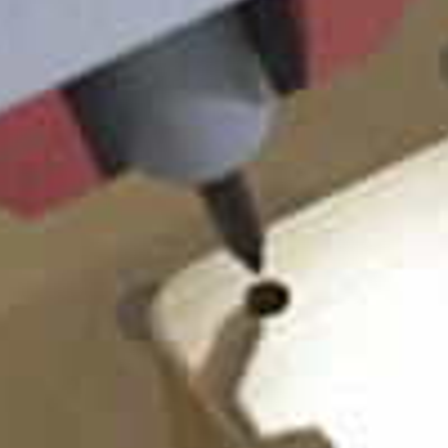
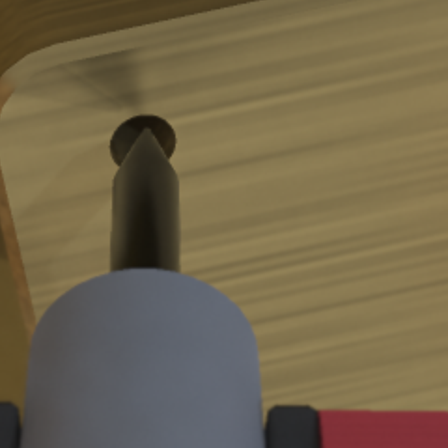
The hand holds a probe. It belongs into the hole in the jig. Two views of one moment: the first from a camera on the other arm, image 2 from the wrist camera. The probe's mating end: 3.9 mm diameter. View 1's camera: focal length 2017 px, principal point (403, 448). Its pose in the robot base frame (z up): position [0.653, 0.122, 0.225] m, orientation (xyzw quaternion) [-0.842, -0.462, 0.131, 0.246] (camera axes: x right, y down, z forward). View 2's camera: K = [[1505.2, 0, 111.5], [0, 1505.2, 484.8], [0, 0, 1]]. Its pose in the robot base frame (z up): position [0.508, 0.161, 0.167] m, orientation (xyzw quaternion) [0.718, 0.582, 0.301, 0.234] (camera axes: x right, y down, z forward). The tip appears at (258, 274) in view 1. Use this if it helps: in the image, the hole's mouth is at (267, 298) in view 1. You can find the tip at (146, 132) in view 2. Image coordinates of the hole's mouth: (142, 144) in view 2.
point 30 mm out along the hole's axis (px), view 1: (246, 52)
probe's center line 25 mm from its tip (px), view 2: (143, 403)
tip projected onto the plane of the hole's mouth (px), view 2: (142, 120)
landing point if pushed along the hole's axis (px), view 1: (259, 284)
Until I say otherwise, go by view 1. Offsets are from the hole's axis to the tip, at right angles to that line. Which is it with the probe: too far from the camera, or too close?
Too far from the camera, 1.6 mm.
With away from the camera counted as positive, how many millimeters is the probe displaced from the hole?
1.6 mm
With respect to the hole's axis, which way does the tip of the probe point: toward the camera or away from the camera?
away
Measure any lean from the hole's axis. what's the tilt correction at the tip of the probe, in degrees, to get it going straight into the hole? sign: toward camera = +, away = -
+3.8°
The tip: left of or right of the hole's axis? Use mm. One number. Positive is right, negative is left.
-0.6
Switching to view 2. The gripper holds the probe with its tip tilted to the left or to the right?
The tip is tilted to the right.
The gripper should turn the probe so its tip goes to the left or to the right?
So the tip goes to the left.
